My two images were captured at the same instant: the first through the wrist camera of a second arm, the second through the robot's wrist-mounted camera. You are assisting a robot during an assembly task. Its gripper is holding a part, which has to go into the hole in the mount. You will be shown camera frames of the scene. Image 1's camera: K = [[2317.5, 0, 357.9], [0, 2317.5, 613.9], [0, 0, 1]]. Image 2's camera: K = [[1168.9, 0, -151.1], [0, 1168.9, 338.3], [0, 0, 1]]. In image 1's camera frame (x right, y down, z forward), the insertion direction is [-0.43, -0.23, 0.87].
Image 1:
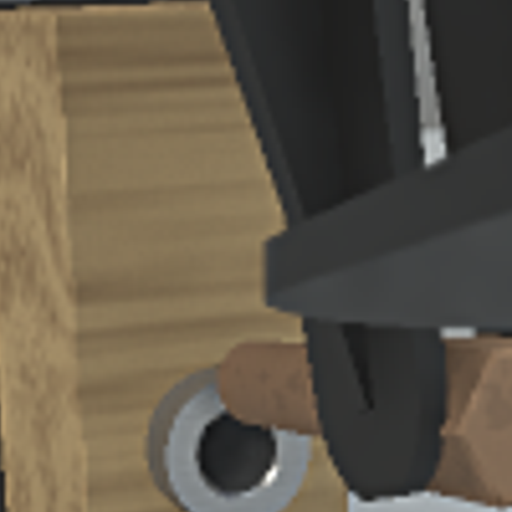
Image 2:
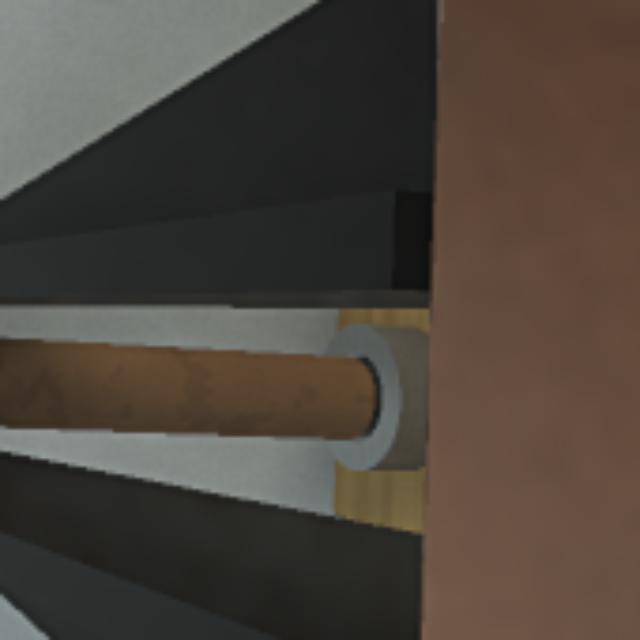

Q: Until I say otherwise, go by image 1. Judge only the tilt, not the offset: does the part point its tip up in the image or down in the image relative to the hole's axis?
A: down

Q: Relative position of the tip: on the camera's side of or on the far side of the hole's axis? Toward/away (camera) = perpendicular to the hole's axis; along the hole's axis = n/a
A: camera's side

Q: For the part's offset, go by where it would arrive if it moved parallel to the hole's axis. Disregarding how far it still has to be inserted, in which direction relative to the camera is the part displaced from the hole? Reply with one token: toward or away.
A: toward

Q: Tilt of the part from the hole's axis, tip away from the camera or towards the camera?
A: away

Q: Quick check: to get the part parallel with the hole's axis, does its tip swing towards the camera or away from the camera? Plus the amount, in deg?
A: 4.3° towards
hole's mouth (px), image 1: (239,452)
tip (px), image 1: (257,382)
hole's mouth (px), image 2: (355,397)
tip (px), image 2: (346,398)
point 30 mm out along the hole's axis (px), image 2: (123,394)
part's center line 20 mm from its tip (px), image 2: (189,391)
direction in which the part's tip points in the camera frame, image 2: [0.97, 0.05, 0.24]
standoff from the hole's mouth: 7 mm
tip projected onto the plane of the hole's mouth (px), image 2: (402,399)
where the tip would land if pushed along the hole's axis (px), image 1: (232,373)

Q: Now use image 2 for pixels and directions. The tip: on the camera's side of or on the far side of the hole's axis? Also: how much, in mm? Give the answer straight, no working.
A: 9 mm to the camera's side
